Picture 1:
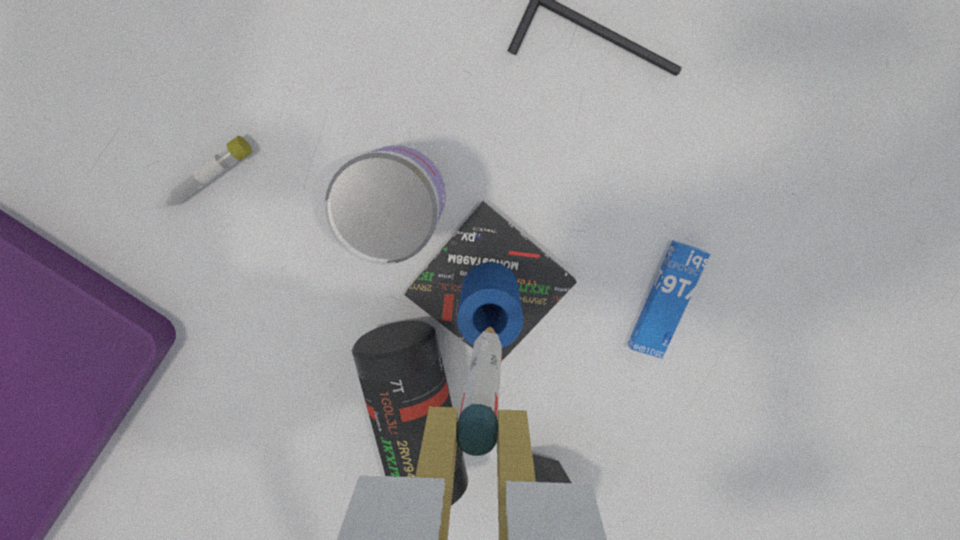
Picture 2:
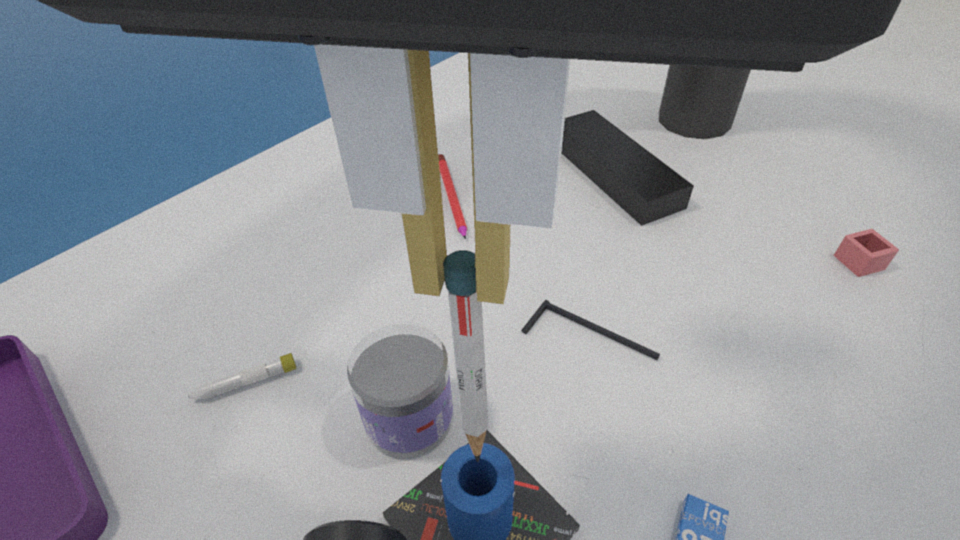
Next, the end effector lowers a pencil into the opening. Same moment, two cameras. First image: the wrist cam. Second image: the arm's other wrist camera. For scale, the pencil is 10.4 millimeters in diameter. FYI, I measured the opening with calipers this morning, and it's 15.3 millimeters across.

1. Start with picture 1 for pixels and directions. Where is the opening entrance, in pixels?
x=490, y=320

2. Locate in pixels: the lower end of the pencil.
x=490, y=327

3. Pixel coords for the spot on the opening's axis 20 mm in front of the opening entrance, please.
x=490, y=339

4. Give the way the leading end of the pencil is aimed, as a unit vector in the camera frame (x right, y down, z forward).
[0.06, -0.18, 0.98]

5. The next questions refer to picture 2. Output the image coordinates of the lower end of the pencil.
x=477, y=460

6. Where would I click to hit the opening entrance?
x=477, y=476

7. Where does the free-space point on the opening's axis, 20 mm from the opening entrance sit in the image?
x=476, y=452

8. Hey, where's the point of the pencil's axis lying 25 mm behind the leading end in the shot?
x=474, y=420

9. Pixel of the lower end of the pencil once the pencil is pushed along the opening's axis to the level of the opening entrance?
x=478, y=473

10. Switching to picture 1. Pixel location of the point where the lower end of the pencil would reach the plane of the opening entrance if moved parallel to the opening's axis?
x=490, y=317

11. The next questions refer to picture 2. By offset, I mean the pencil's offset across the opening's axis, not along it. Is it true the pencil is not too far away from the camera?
No

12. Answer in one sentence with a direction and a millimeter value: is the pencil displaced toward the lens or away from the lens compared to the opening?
It is displaced 1.2 mm away from the lens.

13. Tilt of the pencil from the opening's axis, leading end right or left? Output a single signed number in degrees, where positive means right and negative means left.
1

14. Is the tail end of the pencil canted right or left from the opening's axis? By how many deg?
left, 1°

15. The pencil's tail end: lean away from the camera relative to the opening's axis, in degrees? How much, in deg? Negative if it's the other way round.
7

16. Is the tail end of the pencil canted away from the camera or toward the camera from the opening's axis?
away

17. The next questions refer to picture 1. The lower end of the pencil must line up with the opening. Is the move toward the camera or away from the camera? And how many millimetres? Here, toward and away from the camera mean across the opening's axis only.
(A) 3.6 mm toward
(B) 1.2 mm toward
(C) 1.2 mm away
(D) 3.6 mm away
C

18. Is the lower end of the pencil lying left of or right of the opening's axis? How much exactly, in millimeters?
right, 0.1 mm

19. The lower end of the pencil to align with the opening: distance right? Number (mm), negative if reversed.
-0.1
